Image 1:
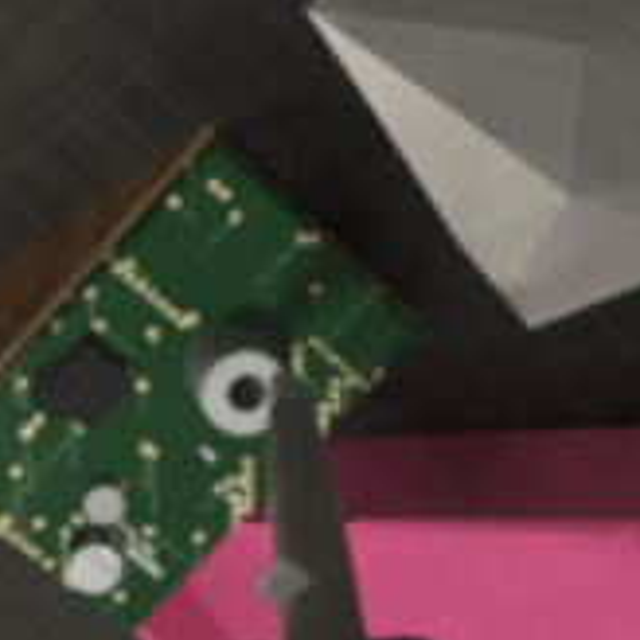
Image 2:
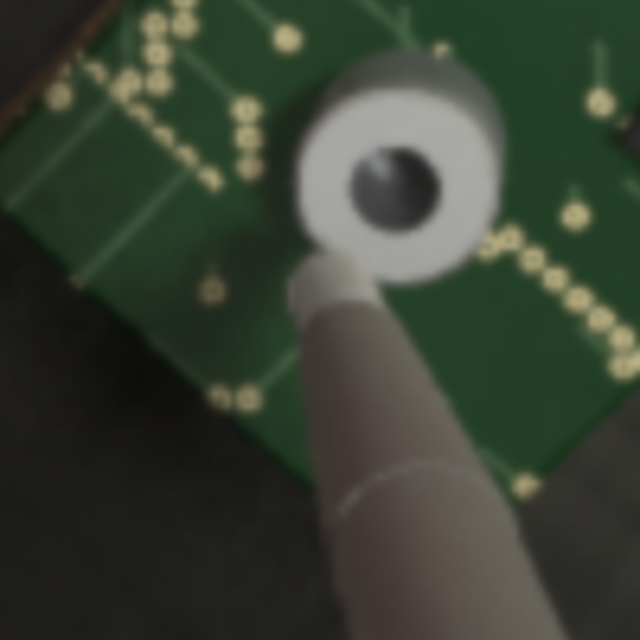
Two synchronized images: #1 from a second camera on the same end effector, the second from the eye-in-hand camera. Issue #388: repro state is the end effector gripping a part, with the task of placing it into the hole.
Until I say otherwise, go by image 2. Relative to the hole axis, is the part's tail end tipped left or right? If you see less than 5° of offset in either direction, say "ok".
right
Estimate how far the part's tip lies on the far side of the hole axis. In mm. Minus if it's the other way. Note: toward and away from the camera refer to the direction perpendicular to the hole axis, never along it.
+4.1
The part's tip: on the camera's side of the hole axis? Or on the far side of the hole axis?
far side
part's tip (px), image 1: (285, 386)
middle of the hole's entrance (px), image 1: (246, 393)
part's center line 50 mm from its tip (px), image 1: (315, 573)
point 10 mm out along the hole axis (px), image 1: (265, 422)
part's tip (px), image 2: (331, 290)
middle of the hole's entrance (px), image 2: (395, 189)
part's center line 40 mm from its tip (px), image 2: (436, 586)
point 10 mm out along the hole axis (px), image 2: (382, 238)
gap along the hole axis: 7.8 mm
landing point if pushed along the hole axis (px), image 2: (343, 250)
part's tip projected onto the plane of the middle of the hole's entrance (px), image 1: (269, 365)
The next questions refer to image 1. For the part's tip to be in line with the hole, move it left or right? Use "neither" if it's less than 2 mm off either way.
left
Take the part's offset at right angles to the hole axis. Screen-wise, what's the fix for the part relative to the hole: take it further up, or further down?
Take it further down on the screen.
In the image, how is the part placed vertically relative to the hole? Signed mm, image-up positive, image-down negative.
+3.6 mm
